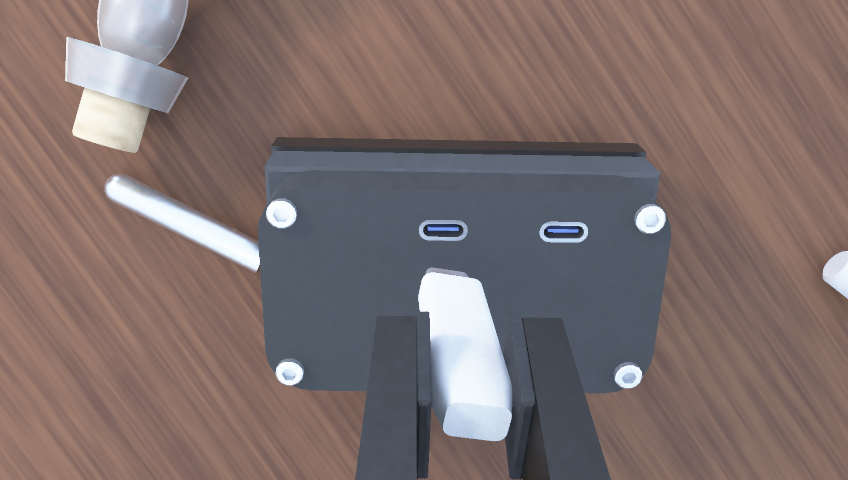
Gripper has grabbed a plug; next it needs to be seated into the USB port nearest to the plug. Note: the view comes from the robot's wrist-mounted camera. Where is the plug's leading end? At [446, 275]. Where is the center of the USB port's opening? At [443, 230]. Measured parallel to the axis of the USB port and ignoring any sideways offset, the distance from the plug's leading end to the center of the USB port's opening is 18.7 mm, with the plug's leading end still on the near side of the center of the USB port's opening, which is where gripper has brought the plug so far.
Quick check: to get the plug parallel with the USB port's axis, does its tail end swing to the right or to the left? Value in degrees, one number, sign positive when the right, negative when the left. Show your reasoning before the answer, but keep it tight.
Leading end at [446, 275]
30 mm back along its center line: [463, 356]
If it were straight, that would be at [455, 354]
The difference has a component of 8.3 px to the right
At about 6.37 px/mm, that's 8.3 / 6.37 = 1.3 mm
Its tail end leans asin(1.3 / 30) = 2° that way, so its leading end points to the left
Answer: -2
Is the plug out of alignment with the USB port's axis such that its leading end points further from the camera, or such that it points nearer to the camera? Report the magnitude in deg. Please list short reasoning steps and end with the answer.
If it were straight, the plug would be seen about 25° from end-on
It's seen about 26° from end-on
Its tail end leans 26 - 25 = 1° further from the camera, so its leading end points nearer to the camera
Answer: Nearer, 1 deg
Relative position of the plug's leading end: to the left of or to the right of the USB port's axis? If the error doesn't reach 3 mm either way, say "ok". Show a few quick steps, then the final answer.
Leading end at [446, 275], USB port at [443, 230]
Gap along the axis ≈ 18.7 mm
Pushed straight in, it lands at [442, 239]
Its miss has a component of 1.3 px to the left
Scale that way ≈ 4.62 px/mm
Offset = 1.3 / 4.62 = 0.3 mm
Answer: ok
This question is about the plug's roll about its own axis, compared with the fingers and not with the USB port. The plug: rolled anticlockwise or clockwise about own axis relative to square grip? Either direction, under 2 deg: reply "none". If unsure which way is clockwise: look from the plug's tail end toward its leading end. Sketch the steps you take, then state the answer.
Across its leading end, its midline runs from [425, 271] to [467, 278]
Square in the fingers, that would run from [425, 275] to [467, 274]
So it's rolled about 10° clockwise
Answer: Clockwise
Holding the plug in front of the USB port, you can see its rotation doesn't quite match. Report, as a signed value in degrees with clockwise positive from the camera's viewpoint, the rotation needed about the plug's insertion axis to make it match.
-10 degrees
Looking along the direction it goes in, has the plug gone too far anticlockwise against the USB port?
No
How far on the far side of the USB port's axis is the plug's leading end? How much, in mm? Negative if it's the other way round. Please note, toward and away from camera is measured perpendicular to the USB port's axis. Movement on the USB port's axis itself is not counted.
2.1
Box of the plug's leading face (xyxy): [425, 267, 467, 282]
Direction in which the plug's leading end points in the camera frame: [-0.06, -0.38, 0.92]
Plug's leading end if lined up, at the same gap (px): [447, 265]
